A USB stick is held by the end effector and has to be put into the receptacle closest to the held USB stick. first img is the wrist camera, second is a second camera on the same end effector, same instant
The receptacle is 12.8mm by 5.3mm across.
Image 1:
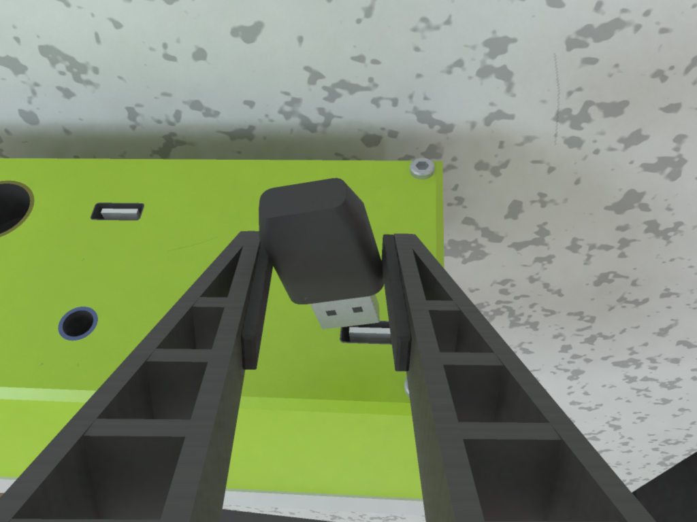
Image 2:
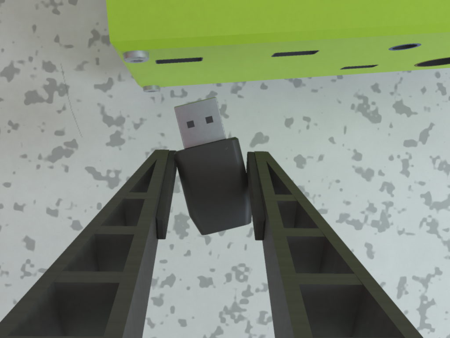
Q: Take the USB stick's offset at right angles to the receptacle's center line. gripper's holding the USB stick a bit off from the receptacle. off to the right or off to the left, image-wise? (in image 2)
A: to the right
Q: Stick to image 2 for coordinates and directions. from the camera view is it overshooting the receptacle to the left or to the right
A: to the right
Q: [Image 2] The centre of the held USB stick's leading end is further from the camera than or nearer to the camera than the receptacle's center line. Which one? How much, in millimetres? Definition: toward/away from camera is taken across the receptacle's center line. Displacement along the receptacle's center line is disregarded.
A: 3.8 mm nearer
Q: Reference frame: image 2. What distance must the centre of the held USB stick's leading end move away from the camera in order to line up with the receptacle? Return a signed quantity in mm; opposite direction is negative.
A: 3.8
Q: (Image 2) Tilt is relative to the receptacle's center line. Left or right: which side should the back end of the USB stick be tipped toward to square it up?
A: Left
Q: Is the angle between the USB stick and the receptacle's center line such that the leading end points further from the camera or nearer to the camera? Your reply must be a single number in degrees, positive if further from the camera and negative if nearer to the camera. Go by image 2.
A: -1
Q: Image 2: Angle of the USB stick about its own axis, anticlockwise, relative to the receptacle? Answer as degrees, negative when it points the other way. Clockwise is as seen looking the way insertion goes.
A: 4
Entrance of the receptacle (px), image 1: [370, 332]
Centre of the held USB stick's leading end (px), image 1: [350, 317]
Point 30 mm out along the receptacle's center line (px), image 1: [364, 250]
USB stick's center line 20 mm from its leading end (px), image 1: [326, 258]
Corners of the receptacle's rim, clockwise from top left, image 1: [342, 321], [399, 322], [399, 343], [340, 341]
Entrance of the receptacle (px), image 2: [179, 60]
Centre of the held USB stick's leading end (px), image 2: [195, 102]
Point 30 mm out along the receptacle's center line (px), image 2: [188, 165]
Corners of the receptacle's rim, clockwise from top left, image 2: [156, 60], [202, 57], [201, 61], [157, 63]
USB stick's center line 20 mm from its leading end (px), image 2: [212, 171]
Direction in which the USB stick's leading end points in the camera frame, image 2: [-0.24, -0.97, -0.09]
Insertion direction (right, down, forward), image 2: [-0.08, -1.00, -0.06]
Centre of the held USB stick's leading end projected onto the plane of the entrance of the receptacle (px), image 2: [191, 57]
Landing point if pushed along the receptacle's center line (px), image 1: [354, 346]
